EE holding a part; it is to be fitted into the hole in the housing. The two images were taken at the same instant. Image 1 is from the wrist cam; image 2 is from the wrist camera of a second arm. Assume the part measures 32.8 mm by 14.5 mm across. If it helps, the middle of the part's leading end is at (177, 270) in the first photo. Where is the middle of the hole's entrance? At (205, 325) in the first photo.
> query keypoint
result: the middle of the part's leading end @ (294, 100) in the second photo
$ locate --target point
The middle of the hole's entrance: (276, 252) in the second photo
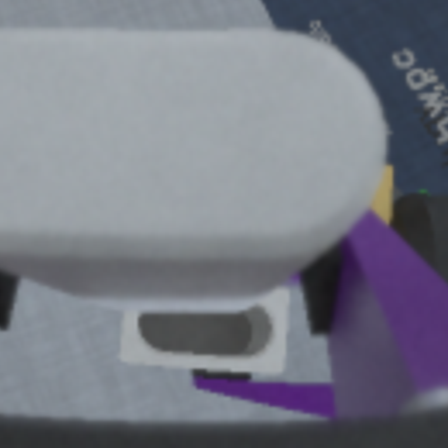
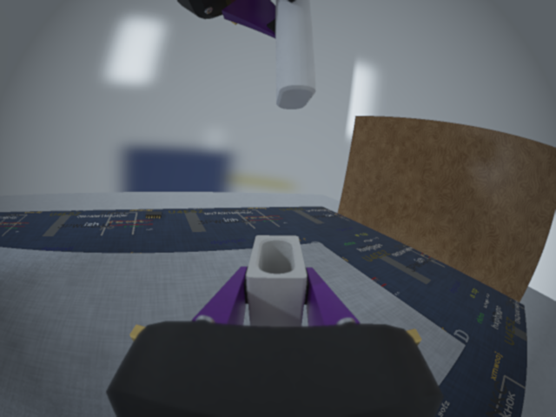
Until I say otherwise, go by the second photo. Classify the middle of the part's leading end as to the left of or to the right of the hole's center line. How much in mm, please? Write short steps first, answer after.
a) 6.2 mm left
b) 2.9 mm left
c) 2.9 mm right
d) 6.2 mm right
Tip at (294, 100), hole at (276, 252)
Gap along the axis ≈ 66.1 mm
Pushed straight in, it lands at (290, 243)
Its miss has a component of 13.5 px to the right
Scale that way ≈ 2.18 px/mm
Offset = 13.5 / 2.18 = 6.2 mm
Answer: d

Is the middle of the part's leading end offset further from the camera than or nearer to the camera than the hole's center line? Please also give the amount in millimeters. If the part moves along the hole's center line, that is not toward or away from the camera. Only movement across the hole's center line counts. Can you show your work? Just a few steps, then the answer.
Tip at (294, 100), hole at (276, 252)
Gap along the axis ≈ 66.1 mm
Pushed straight in, it lands at (290, 243)
Its miss has a component of 9.3 px further from the camera
Scale that way ≈ 0.93 px/mm
Offset = 9.3 / 0.93 = 10.0 mm
Answer: further, 10.0 mm

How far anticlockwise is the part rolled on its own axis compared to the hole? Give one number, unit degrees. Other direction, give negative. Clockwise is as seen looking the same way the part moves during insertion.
4

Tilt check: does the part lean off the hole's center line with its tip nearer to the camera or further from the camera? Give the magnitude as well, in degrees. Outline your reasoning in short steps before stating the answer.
If it were straight, the part would be seen about 104° from end-on
It's seen about 108° from end-on
Its rear end leans 108 - 104 = 4° further from the camera, so its tip points nearer to the camera
Answer: nearer, 4 deg

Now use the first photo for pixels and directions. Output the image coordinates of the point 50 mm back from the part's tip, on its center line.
(162, 235)

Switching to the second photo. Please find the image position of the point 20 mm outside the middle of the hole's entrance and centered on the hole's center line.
(277, 208)

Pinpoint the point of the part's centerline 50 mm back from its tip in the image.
(291, 14)

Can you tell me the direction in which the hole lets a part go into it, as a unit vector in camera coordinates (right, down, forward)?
[-0.02, 0.97, 0.26]

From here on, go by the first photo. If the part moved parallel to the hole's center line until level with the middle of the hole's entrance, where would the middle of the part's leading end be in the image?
(167, 296)
